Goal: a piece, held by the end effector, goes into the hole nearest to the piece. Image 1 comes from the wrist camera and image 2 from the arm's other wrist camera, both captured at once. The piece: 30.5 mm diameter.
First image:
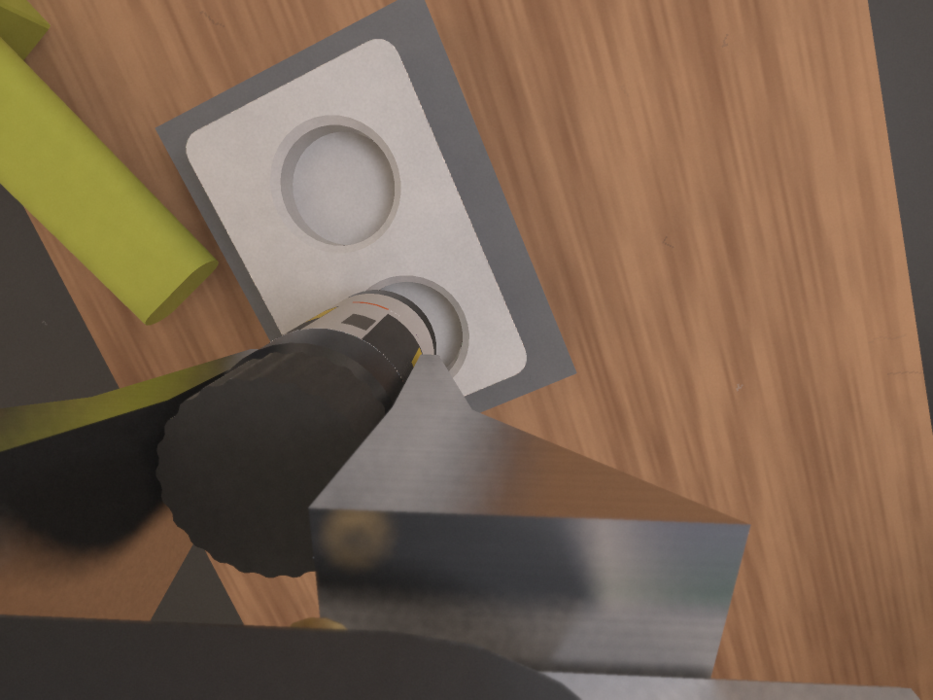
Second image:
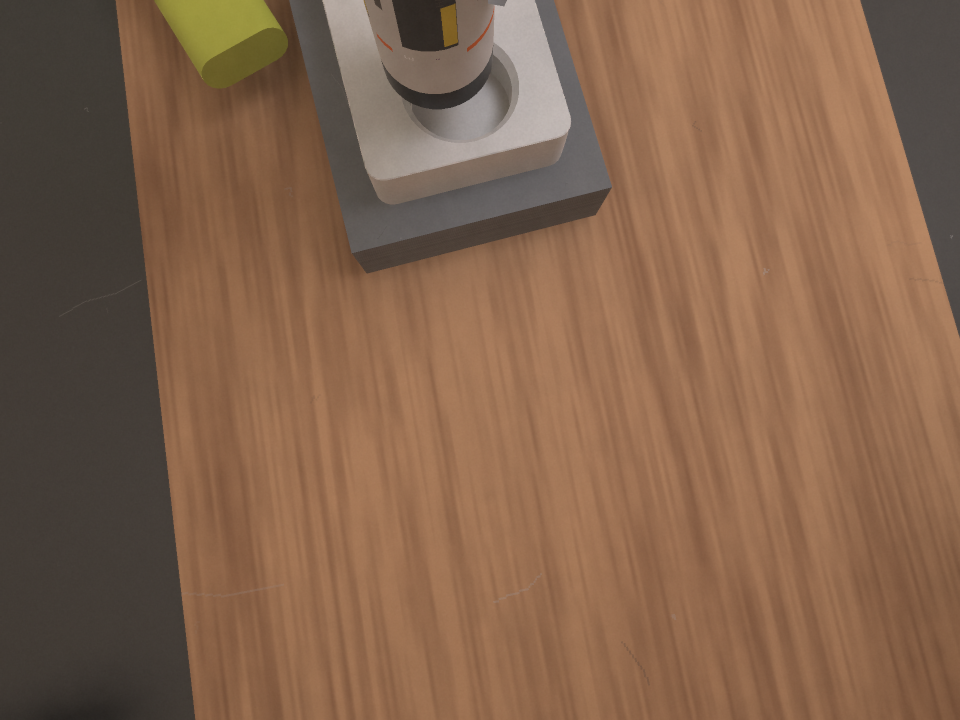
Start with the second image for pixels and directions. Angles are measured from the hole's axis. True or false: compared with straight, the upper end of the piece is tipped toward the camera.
True
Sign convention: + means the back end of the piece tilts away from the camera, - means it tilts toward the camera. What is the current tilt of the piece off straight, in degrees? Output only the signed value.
-2
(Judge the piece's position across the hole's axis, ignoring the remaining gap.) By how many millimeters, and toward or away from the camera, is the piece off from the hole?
1.2 mm away from the camera.
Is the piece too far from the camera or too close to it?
Too far from the camera, by 1.2 mm.
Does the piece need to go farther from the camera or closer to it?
Closer to the camera, by 1.2 mm.
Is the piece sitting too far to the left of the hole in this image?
Yes
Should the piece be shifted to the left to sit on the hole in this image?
No
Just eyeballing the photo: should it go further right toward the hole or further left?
It should go further right.
